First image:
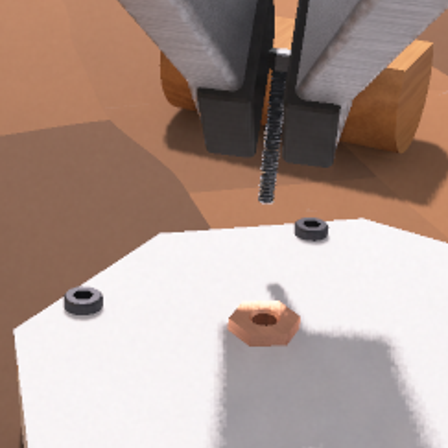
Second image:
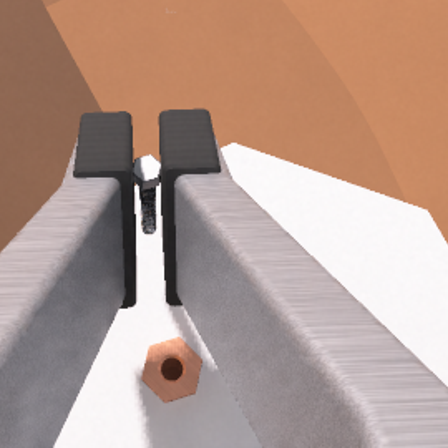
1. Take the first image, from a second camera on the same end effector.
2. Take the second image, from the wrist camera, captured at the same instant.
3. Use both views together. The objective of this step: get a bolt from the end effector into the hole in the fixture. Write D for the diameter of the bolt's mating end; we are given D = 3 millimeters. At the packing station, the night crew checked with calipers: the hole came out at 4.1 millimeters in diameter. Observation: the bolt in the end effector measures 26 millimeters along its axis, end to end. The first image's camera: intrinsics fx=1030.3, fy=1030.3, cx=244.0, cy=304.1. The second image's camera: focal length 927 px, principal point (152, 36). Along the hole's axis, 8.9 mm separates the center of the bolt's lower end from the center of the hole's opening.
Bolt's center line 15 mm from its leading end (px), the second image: (147, 195)
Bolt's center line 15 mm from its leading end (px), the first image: (274, 118)
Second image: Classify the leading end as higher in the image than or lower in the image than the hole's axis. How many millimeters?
Higher, 24 mm
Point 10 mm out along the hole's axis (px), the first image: (268, 262)
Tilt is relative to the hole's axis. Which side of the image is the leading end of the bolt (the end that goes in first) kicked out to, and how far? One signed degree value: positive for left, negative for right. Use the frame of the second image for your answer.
2°
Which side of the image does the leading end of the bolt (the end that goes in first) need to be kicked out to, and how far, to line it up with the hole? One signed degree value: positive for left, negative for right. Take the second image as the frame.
-2°
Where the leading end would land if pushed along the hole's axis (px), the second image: (150, 239)
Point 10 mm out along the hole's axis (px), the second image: (170, 362)
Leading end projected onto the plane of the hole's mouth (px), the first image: (262, 246)
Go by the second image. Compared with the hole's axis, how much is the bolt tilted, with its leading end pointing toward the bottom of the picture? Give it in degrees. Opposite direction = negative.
7
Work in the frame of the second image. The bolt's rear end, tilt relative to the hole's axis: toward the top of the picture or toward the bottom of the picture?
Up
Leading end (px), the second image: (148, 228)
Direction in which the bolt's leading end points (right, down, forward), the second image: [0.01, 0.54, 0.84]
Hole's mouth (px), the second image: (171, 368)
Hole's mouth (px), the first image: (264, 317)
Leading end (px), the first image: (265, 201)
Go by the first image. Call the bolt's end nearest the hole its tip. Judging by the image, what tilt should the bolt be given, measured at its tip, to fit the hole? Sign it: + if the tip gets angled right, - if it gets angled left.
2°
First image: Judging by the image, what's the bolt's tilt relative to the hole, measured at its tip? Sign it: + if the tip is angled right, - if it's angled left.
-2°
